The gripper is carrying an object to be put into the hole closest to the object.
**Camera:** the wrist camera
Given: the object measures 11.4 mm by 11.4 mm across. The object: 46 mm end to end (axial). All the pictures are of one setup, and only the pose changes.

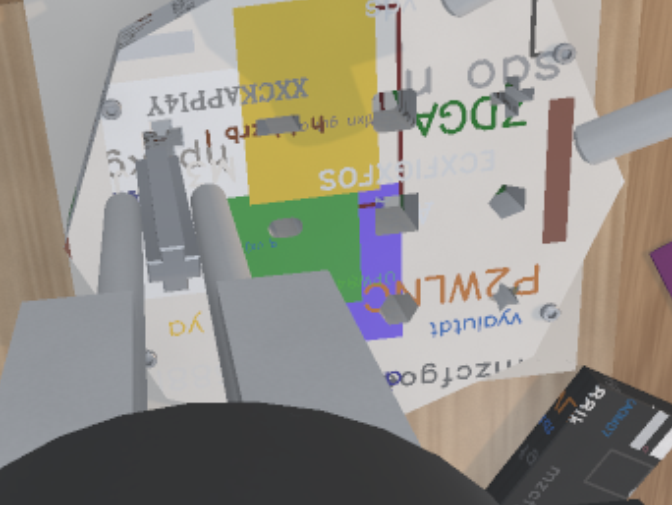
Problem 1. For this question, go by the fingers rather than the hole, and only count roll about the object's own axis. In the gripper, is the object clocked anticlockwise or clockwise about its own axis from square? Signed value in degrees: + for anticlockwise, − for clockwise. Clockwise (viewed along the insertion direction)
0
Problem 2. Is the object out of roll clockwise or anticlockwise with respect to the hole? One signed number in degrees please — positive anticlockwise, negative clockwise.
-1
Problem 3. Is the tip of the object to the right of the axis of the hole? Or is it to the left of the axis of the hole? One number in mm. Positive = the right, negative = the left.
-2

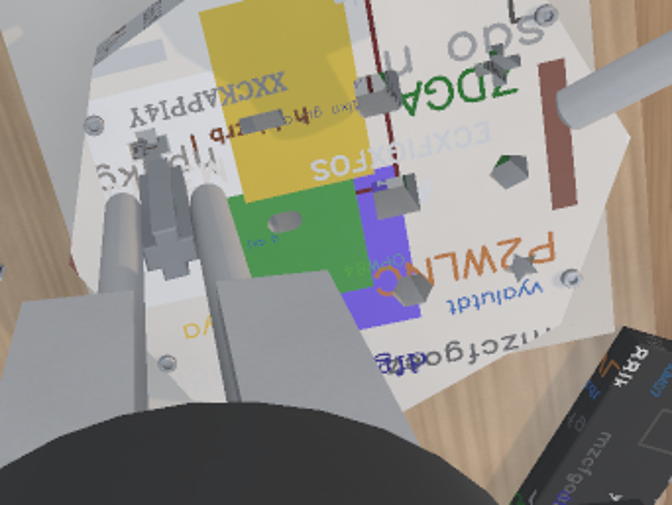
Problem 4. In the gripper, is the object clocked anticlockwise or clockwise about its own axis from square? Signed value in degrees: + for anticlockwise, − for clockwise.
9
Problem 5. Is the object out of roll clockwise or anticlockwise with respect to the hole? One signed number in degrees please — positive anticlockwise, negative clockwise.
0
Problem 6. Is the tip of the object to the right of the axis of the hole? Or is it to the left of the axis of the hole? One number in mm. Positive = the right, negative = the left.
4

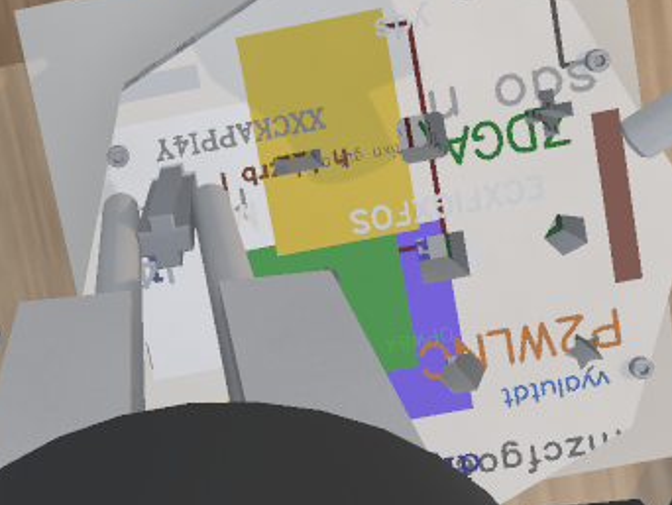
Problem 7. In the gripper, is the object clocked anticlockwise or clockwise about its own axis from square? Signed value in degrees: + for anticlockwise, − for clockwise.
4
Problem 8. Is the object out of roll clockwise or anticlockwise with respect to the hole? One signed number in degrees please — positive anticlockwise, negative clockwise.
-1
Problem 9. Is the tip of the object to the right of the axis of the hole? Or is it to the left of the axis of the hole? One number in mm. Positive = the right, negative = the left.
-1

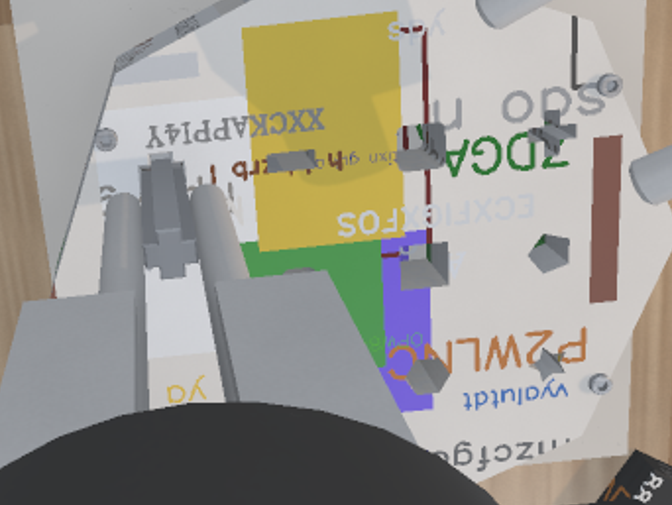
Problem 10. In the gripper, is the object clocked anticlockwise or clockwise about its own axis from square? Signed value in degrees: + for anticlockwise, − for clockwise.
0
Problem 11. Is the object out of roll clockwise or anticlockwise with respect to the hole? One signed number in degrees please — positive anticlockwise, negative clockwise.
0
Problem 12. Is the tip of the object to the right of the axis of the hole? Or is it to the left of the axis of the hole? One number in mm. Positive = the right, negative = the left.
0

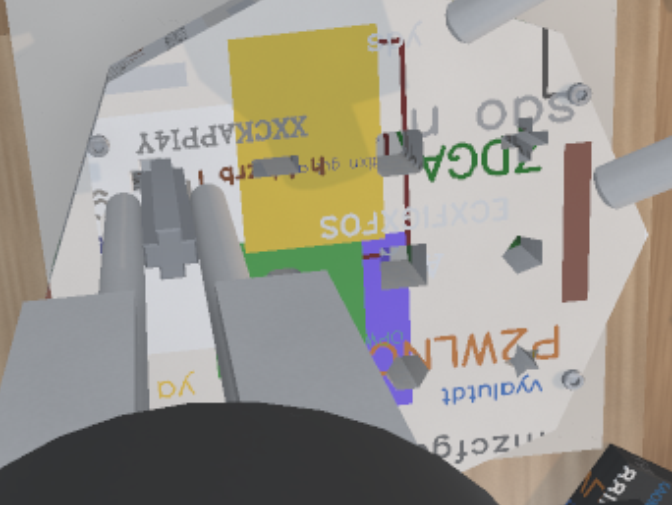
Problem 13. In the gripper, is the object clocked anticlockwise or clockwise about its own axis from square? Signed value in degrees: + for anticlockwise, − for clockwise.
0
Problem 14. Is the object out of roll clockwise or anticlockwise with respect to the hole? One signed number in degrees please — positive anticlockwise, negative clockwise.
0
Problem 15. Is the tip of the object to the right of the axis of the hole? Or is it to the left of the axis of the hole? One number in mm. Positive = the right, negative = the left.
3

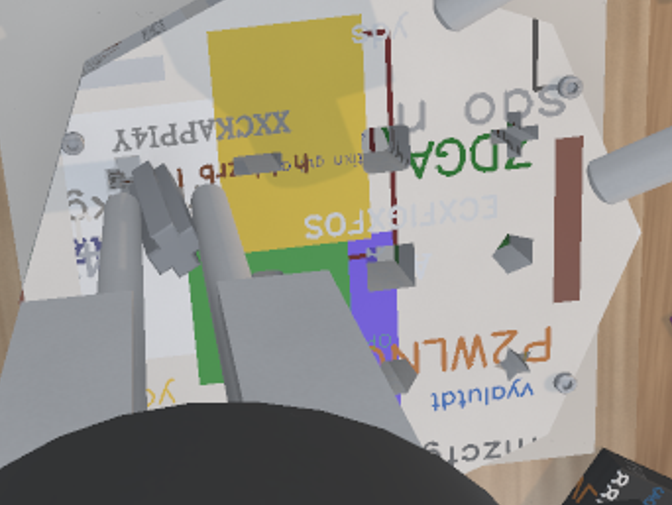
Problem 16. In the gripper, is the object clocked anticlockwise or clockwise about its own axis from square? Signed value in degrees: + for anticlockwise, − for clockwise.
27
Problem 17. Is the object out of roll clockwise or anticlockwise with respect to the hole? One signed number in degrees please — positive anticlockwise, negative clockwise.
27
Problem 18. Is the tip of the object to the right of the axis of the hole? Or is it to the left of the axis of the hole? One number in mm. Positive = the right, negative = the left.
6

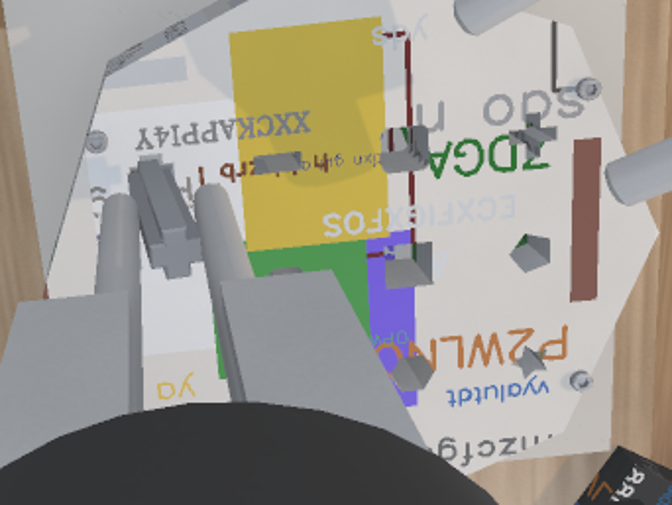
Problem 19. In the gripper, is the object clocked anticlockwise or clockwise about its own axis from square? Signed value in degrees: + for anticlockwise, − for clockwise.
0
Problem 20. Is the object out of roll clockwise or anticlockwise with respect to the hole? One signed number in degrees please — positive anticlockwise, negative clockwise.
0
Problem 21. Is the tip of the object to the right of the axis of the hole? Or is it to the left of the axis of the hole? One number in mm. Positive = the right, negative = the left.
-1
